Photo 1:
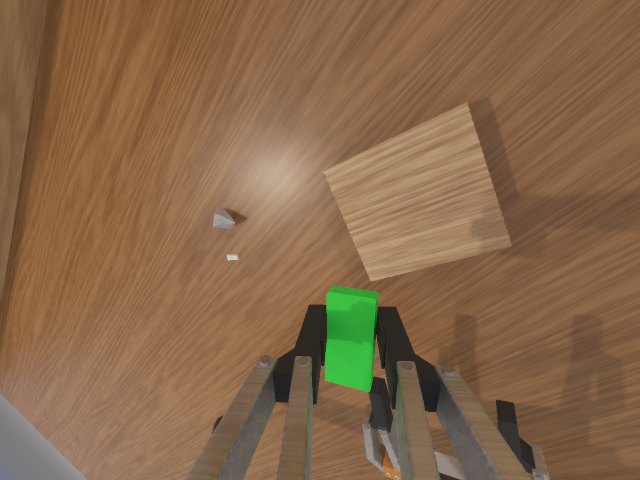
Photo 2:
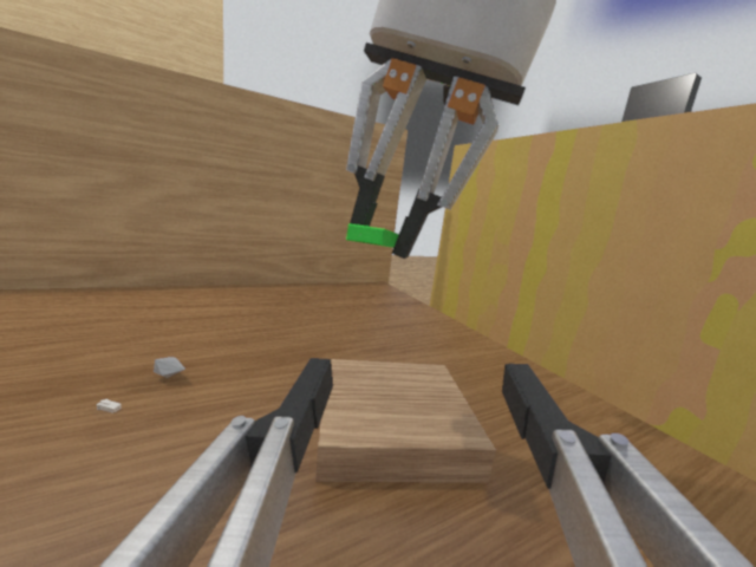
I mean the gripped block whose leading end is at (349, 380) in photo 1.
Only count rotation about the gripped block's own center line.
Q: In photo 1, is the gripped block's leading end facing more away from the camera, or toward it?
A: away
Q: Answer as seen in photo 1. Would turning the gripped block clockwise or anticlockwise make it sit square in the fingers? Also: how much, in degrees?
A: anticlockwise, 14 deg
